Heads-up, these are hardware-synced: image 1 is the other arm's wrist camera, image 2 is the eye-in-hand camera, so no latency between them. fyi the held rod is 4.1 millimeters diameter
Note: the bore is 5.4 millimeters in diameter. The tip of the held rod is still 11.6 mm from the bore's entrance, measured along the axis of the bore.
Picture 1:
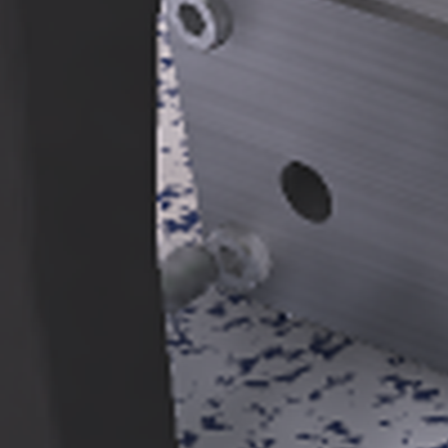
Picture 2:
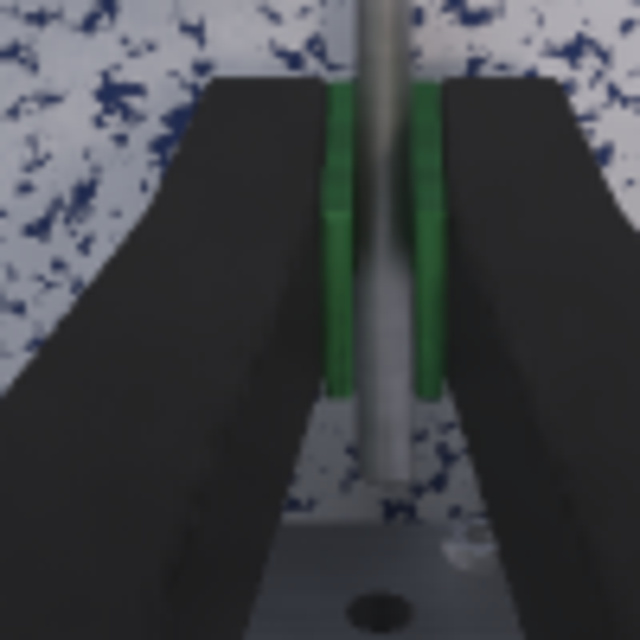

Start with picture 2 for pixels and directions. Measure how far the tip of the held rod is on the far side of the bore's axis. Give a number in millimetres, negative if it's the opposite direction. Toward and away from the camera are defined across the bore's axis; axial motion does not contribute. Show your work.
Picture 2: tip at (384, 485), bore at (380, 612)
Picture 1: tip at (209, 257), bore at (306, 192)
Let g be the gap along the axis, d the offset away from picture 2's camera, and s the offset to the right in picture 2
s ≈ 0.3 mm
In picture 2 it looks 9.5 mm out along the axis: 0.81 g + 0.58 d = 9.5
In picture 1 it looks -0.1 mm across the axis (down is positive): 0.77 d - 0.64 s = -0.1
Solving: g = 11.6 mm, d = 0.1 mm
Final answer: 0.1
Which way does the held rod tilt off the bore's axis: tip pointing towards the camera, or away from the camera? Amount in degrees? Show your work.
If it were straight, the held rod would be seen about 58° from end-on
It's seen about 58° from end-on
Its back end leans 58 - 58 = 0°
Final answer: 0°
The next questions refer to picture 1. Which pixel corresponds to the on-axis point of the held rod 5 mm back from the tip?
(167, 286)
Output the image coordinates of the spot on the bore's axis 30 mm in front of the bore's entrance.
(50, 367)
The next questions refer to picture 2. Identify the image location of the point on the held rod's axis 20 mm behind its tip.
(384, 243)
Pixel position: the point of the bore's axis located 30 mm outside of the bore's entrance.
(380, 264)
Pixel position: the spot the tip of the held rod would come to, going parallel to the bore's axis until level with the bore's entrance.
(384, 611)
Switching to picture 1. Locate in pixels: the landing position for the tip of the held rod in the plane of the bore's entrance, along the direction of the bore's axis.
(304, 193)
